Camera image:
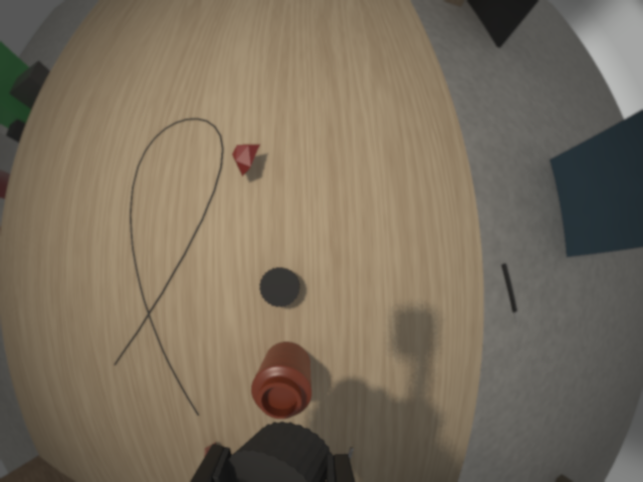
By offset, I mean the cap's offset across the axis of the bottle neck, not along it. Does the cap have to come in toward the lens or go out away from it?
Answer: out
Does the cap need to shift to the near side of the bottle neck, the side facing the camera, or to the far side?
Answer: far
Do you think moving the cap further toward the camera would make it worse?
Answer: Yes
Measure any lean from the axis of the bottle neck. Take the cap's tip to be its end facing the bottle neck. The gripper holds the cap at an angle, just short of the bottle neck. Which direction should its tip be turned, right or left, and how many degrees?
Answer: Left, 20.0 degrees
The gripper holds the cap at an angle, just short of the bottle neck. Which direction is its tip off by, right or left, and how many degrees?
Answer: Right, 20.0 degrees
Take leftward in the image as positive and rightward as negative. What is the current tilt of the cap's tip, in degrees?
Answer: -20.0°
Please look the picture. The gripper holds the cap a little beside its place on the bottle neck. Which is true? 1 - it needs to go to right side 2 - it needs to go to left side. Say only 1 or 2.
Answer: 2
